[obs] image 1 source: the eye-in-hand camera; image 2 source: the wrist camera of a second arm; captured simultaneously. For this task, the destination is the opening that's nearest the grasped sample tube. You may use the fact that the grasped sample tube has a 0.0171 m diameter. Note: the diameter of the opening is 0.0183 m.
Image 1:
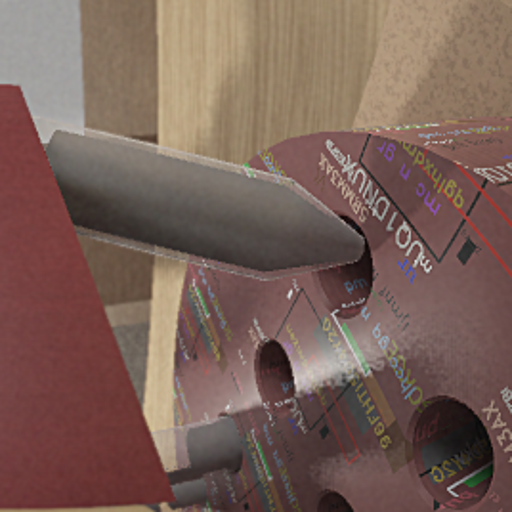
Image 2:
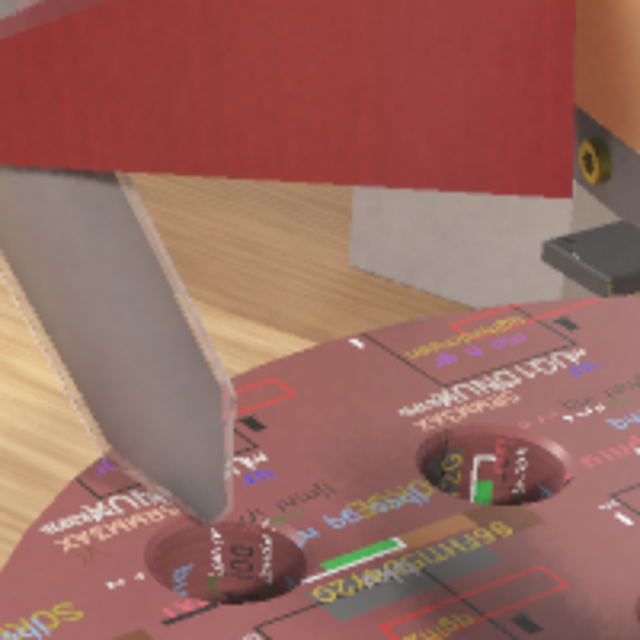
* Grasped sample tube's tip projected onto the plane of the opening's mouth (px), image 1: (363, 248)
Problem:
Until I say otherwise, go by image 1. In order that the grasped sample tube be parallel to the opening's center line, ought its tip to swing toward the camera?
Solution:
No
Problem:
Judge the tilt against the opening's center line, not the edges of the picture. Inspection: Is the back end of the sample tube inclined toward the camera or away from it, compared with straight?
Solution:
The back end is inclined 11° away from the camera.
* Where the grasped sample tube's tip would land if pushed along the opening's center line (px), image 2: (214, 519)
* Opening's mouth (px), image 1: (339, 265)
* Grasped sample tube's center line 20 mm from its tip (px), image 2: (150, 388)
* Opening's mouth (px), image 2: (229, 556)
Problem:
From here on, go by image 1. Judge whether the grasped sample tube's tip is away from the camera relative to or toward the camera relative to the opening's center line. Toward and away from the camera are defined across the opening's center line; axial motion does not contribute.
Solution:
Toward
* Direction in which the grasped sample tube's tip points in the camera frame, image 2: [0.35, 0.65, 0.68]
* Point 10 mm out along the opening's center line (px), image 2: (232, 482)
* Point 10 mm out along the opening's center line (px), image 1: (294, 274)
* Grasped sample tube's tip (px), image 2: (215, 511)
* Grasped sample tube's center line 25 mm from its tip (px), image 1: (223, 216)
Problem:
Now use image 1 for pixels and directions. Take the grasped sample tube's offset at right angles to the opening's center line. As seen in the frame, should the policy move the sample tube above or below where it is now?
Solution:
Below
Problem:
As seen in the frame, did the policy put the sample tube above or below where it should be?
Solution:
Above
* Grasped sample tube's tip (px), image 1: (358, 249)
